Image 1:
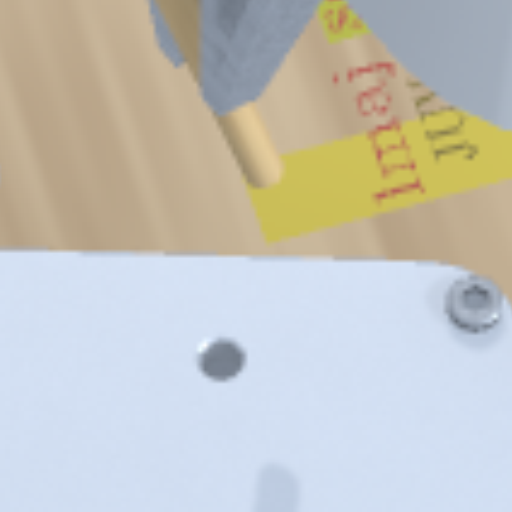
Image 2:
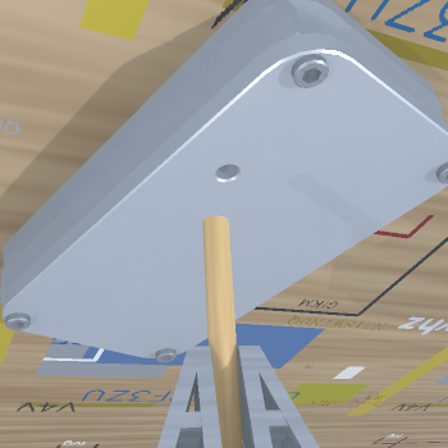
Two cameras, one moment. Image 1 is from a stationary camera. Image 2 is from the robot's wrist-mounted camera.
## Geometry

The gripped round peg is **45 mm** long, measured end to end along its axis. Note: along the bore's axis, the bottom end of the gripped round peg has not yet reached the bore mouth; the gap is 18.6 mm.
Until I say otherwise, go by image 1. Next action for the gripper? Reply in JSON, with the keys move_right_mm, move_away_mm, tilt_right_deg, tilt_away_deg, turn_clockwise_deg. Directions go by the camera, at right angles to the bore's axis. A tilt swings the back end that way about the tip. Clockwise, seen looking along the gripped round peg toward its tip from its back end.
{"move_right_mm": -4.5, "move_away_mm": -11.5, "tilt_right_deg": 13, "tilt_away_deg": 2, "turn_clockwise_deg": 0}
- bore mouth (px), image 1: (221, 358)
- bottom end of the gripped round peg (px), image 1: (263, 169)
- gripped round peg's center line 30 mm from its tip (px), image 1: (192, 25)
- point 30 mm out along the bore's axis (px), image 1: (218, 215)
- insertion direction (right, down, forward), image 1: [-0.04, 0.37, 0.93]
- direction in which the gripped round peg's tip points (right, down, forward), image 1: [0.19, 0.33, 0.93]
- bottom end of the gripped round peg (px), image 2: (215, 221)
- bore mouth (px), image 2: (227, 173)
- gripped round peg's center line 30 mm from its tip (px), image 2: (226, 414)
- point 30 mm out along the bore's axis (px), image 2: (261, 311)
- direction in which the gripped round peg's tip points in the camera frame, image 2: [-0.03, -0.91, 0.41]
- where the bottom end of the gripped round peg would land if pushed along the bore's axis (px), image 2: (197, 137)
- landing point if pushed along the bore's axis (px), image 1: (264, 259)
